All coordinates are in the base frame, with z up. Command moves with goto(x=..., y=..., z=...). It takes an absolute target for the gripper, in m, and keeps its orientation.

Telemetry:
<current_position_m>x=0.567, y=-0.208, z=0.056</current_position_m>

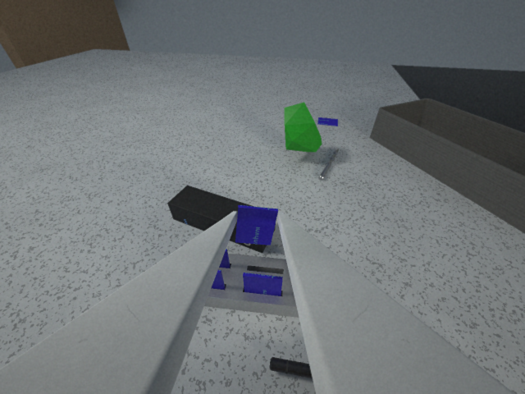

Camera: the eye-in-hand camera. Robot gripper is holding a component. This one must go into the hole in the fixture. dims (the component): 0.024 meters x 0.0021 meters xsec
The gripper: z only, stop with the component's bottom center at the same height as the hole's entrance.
goto(x=0.567, y=-0.208, z=0.037)
